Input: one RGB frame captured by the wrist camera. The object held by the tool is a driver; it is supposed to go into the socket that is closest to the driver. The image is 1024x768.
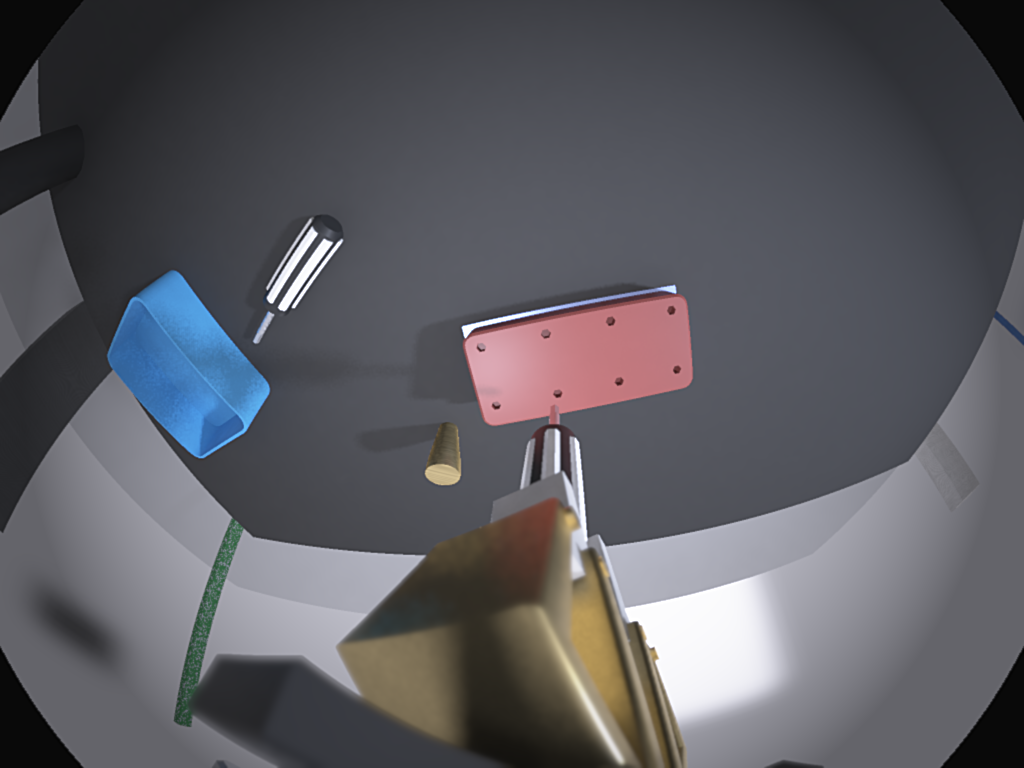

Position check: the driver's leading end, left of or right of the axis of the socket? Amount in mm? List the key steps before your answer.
Tip at (554, 408), socket at (557, 393)
Gap along the axis ≈ 19.9 mm
Pushed straight in, it lands at (552, 395)
Its miss has a component of 5.6 px left
Scale that way ≈ 1.69 px/mm
Offset = 5.6 / 1.69 = 3.3 mm
Final answer: 3.3 mm left

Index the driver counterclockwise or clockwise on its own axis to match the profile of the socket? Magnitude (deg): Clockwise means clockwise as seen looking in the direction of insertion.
Unclear from this view: probably between 40 deg clockwise and 11 deg clockwise. A closer look or another angle would help.

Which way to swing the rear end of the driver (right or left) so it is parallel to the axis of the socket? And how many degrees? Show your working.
Tip at (554, 408)
50 mm back along its center line: (553, 456)
If it were straight, that would be at (562, 457)
The difference has a component of 8.5 px left
At about 2.41 px/mm, that's 8.5 / 2.41 = 3.5 mm
Its rear end leans asin(3.5 / 50) = 4° that way, so its tip points right
Final answer: 4 deg right
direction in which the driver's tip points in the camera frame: [0.12, -0.34, 0.93]
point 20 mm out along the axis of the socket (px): (560, 407)
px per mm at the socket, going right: 1.7
